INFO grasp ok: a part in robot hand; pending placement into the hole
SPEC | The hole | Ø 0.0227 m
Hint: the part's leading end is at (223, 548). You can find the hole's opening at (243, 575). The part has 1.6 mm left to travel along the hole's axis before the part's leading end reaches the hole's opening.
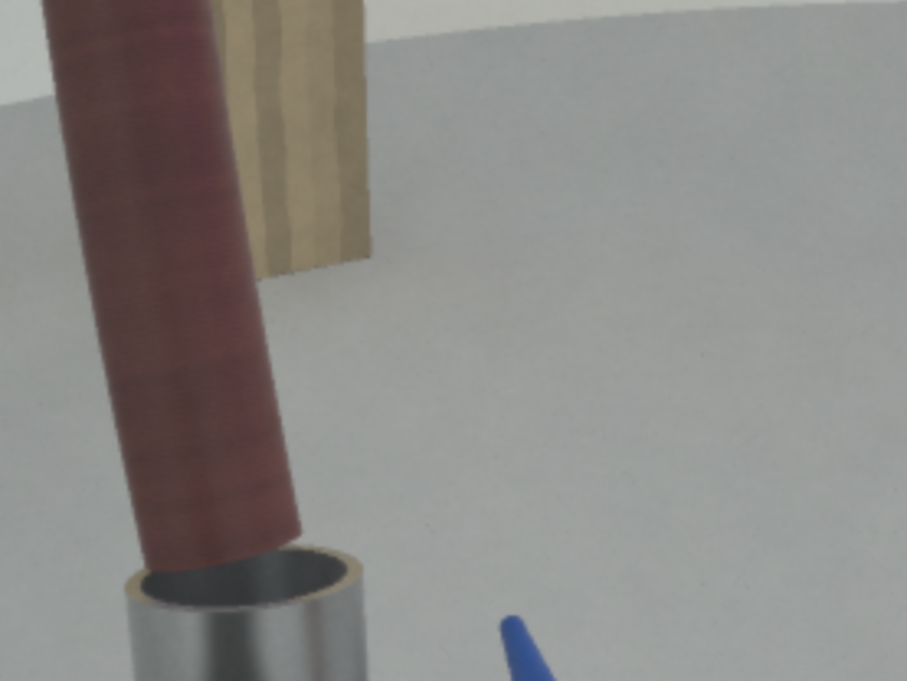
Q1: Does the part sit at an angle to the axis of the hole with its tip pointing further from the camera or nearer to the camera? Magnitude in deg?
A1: Nearer, 5 degrees

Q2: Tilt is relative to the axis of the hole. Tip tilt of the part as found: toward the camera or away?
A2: As found, the tip is tilted 5° toward the camera.

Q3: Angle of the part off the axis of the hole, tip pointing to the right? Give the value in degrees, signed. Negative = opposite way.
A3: 8

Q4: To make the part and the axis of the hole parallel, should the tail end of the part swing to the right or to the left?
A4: Right

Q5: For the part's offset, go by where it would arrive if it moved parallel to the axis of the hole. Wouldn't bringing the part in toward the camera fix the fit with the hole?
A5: Yes

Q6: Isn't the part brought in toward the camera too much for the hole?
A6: No

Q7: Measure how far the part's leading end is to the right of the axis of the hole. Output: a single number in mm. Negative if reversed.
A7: -2.0

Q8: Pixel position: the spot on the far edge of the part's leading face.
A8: (223, 535)

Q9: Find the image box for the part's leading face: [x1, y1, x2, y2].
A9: [145, 527, 302, 571]

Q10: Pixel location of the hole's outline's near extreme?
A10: (246, 605)

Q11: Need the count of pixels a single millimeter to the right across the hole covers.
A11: 9.2

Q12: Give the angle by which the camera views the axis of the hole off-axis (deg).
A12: 74 degrees

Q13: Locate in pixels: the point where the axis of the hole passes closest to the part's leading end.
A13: (242, 561)

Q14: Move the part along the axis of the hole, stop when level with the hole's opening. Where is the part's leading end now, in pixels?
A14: (224, 562)
